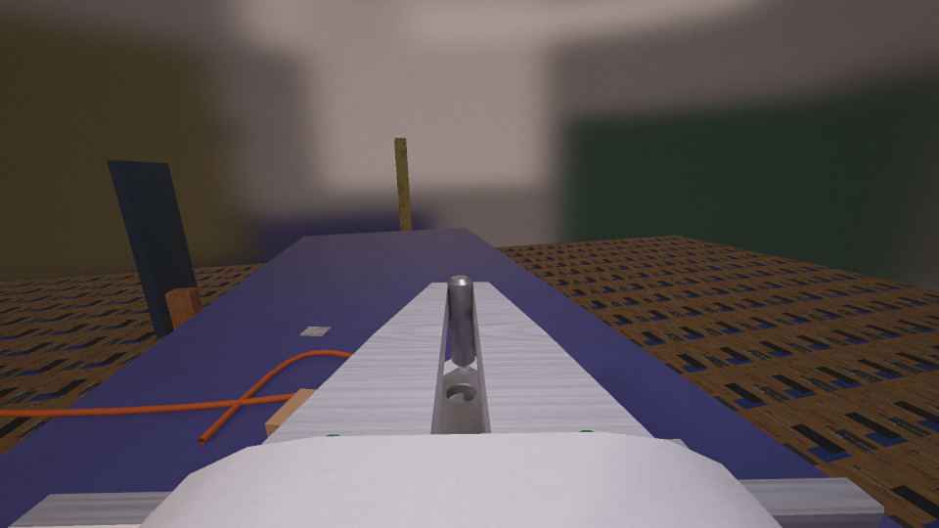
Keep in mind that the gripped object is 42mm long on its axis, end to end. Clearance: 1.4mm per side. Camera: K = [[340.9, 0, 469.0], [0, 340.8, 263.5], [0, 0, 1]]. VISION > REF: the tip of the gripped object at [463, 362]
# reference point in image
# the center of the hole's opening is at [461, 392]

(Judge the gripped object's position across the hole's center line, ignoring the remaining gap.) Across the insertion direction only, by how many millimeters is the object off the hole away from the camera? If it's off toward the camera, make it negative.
+1.6 mm
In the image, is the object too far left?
No
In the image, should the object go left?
Yes
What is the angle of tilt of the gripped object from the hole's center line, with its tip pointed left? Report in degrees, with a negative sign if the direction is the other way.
-1
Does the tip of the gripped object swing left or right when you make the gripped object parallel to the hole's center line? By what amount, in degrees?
left, 1°
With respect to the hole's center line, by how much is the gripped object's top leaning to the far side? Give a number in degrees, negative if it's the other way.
1
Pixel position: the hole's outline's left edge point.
[446, 393]
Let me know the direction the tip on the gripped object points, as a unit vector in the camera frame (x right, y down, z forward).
[0.04, 0.97, 0.23]
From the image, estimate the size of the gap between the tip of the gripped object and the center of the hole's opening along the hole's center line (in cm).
1.51 cm
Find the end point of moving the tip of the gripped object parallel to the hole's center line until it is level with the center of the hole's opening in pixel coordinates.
[464, 390]
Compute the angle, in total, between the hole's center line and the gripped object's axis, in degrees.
2°
